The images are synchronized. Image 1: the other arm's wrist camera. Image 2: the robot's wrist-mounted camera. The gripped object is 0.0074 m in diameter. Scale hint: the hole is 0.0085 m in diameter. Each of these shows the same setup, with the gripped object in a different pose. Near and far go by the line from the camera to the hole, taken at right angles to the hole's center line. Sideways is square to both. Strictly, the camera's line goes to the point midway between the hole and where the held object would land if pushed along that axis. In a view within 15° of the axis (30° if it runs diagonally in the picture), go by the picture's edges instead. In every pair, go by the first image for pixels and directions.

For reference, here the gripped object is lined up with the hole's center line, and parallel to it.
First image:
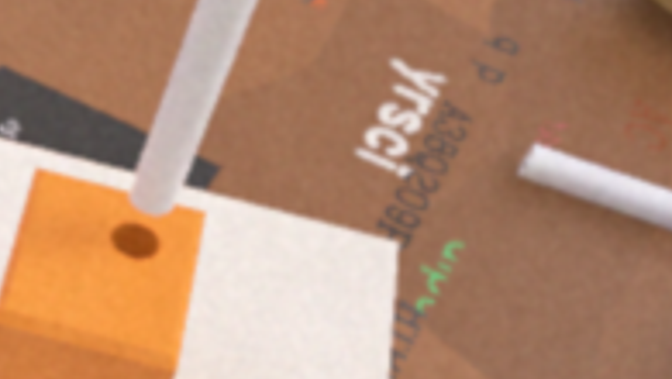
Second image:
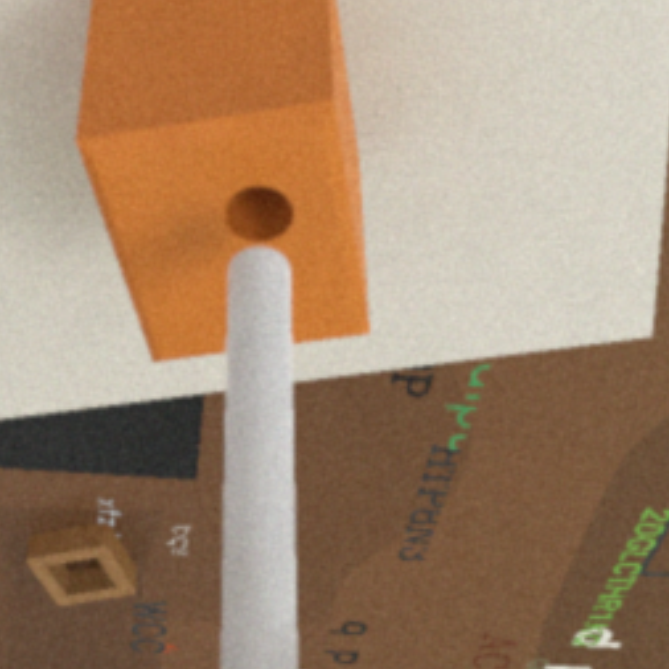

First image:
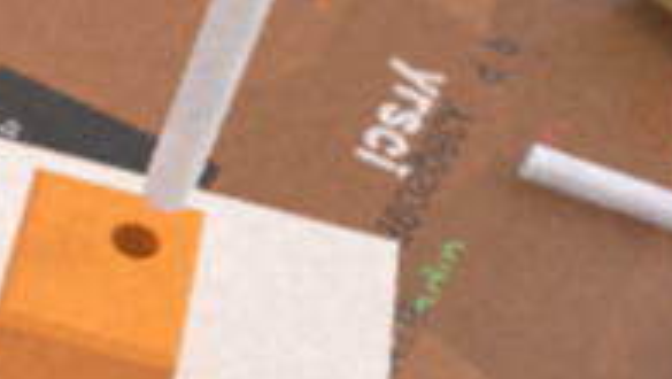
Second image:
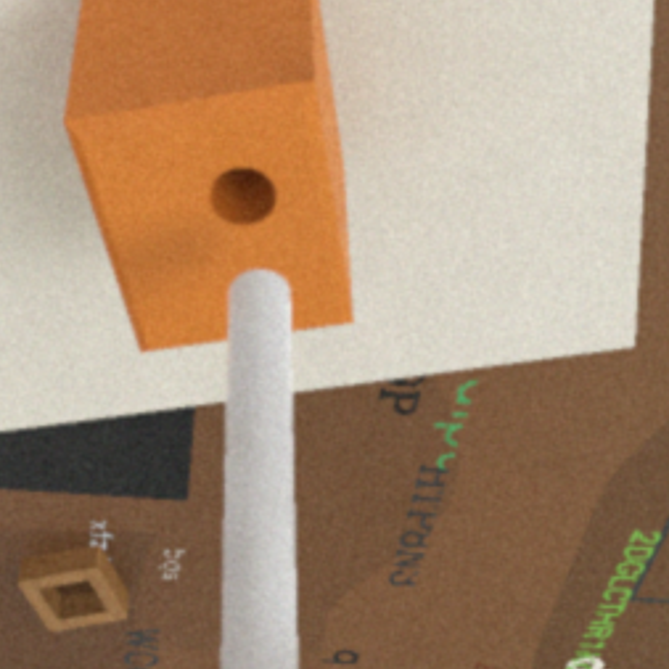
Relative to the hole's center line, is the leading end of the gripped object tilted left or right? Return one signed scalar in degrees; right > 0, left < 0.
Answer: 0
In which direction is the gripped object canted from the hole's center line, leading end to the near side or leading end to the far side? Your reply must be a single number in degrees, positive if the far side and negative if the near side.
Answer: 0
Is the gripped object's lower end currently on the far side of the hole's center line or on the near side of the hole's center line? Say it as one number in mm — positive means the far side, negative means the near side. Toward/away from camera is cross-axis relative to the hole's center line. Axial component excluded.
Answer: -3
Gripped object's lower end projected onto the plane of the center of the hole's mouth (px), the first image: (140, 257)

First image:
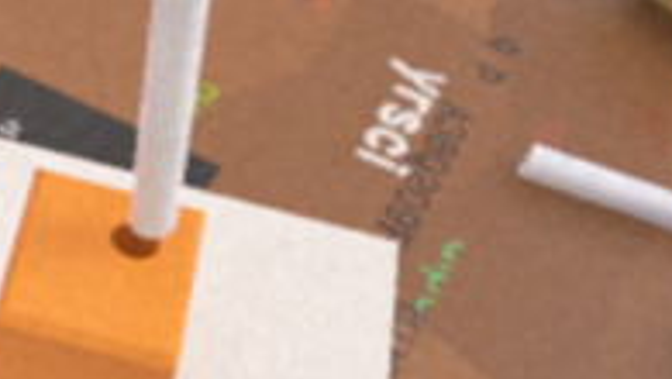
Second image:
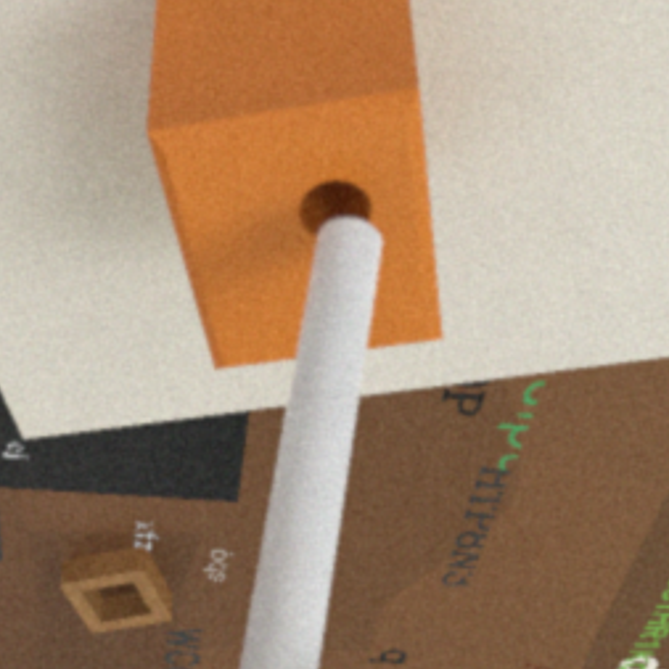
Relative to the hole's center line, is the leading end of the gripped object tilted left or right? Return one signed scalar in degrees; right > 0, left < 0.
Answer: +9
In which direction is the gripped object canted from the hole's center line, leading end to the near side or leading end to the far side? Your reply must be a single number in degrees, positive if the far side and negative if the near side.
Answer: +6
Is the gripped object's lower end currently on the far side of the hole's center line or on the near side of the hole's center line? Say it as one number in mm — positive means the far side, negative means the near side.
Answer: 0
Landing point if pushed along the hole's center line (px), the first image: (143, 243)

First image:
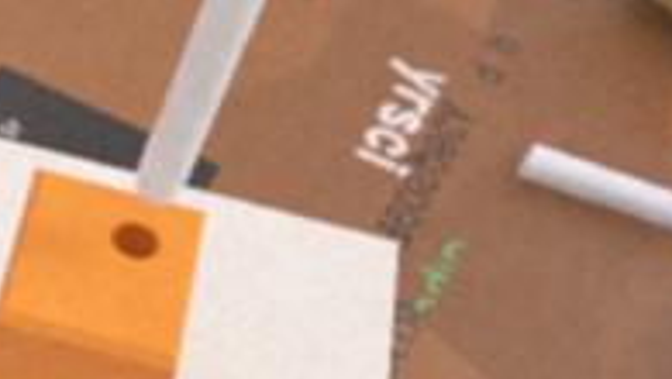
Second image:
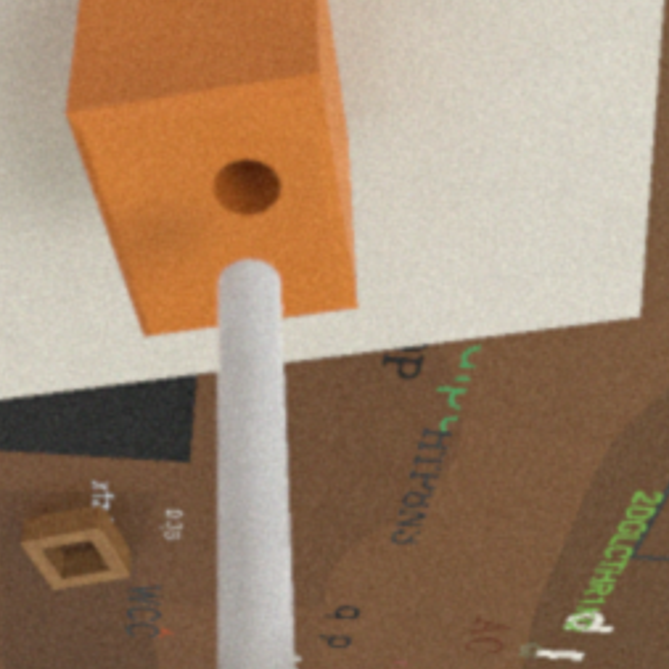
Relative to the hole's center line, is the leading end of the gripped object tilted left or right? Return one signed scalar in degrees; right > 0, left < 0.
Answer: -1
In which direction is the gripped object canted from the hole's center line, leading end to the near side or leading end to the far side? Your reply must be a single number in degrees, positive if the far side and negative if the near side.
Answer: -2
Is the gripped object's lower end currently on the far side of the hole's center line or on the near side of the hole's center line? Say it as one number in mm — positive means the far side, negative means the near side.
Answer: -2
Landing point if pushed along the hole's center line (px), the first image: (132, 250)

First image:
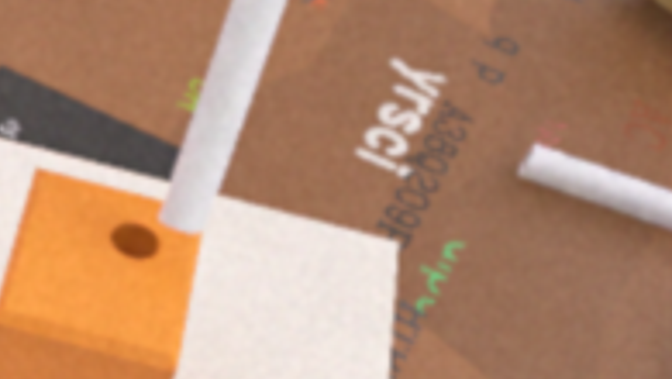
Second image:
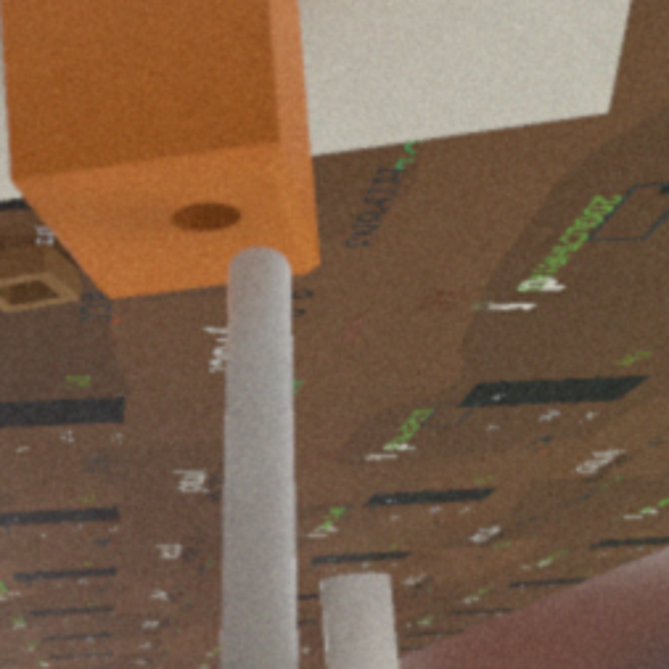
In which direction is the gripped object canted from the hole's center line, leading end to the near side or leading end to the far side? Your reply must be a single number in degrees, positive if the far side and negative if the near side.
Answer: -27
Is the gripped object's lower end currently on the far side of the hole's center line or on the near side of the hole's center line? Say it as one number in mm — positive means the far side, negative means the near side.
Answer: 0
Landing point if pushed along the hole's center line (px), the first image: (168, 253)
